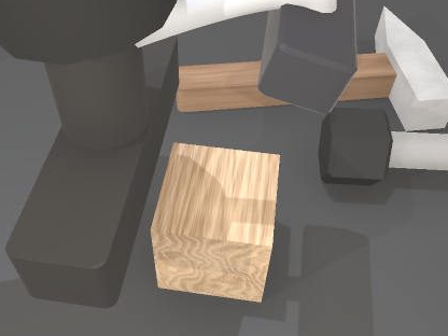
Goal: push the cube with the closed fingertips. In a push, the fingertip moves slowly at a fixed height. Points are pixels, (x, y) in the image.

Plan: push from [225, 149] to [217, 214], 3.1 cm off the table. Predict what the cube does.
It slides along with almost no turn.
